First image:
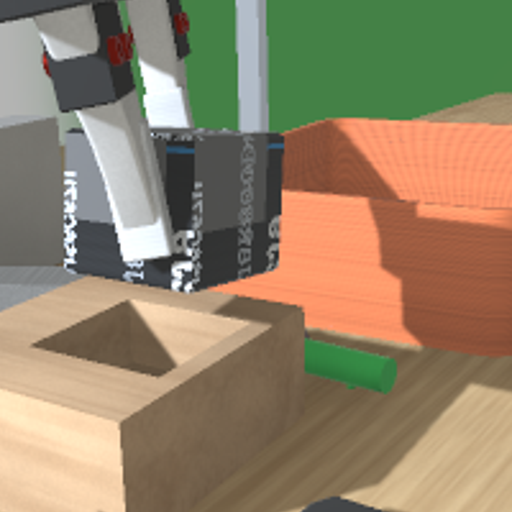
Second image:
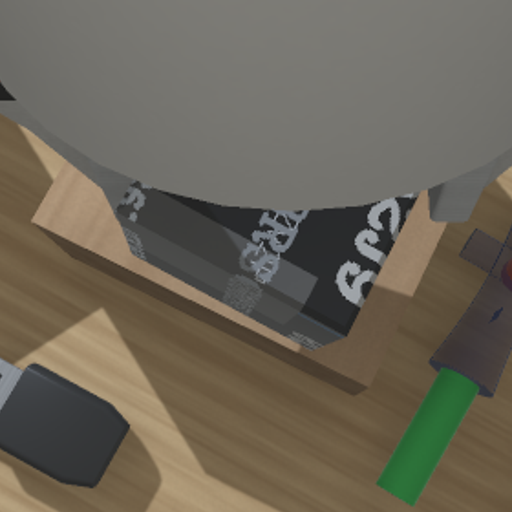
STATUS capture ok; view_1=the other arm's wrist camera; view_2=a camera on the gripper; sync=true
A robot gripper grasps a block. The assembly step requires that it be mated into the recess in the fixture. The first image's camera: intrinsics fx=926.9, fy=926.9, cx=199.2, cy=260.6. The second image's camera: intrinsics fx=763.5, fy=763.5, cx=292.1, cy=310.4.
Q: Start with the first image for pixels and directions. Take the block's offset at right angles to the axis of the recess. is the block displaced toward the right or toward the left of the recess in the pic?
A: toward the right

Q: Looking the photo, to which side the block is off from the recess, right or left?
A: Right

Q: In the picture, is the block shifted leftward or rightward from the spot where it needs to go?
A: It's shifted rightward.

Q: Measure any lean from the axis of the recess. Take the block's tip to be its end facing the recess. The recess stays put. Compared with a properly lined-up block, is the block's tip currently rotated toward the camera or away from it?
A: The tip is rotated 6° toward the camera.

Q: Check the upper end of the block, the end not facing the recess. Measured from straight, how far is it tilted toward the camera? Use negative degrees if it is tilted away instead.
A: -6°

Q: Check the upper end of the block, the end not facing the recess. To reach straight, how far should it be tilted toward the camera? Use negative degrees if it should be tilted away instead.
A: 6°

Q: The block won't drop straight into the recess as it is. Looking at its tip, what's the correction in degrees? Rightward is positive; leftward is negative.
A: +4°

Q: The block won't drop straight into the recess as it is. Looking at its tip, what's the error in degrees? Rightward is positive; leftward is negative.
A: -4°
